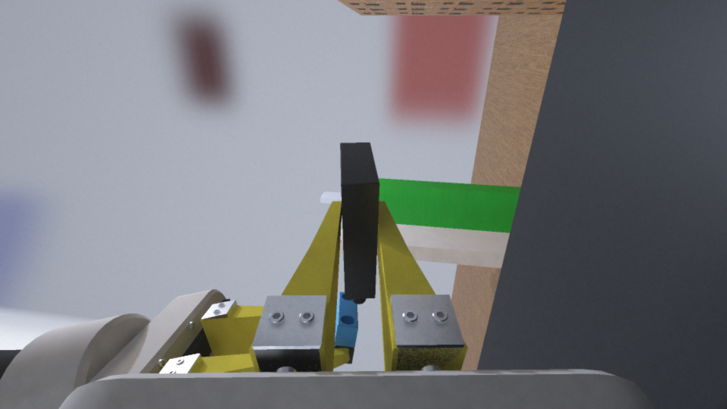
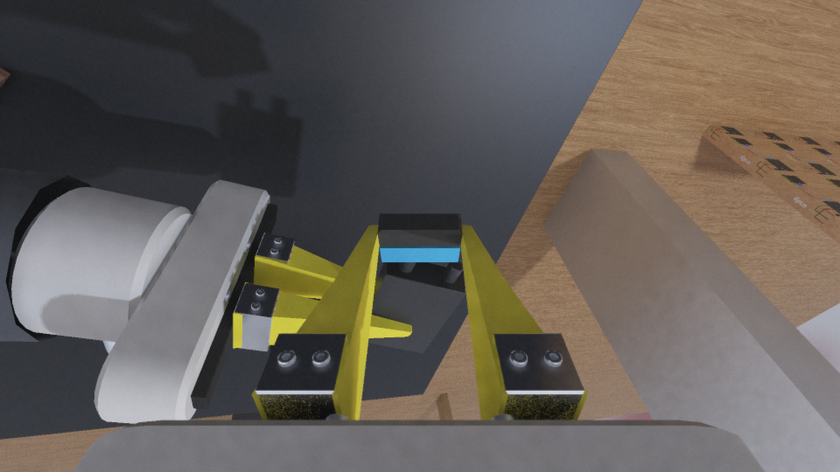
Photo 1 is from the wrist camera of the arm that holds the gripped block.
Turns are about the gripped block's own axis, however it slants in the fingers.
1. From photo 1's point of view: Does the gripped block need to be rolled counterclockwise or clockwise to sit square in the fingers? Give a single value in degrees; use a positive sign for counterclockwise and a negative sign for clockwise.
-3
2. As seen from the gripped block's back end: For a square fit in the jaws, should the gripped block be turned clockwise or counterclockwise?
clockwise
